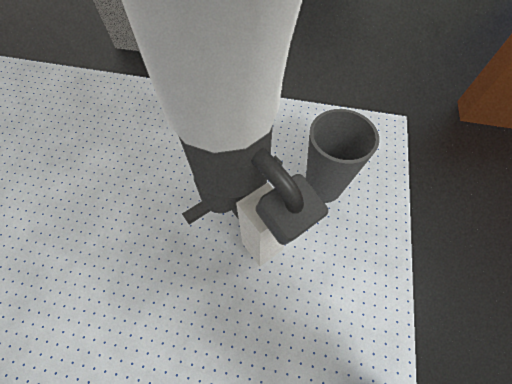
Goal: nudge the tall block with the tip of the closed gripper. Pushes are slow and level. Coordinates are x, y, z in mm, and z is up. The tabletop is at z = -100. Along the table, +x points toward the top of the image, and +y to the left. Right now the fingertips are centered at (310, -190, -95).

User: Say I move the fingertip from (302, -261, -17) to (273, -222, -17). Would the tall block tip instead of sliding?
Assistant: Yes.
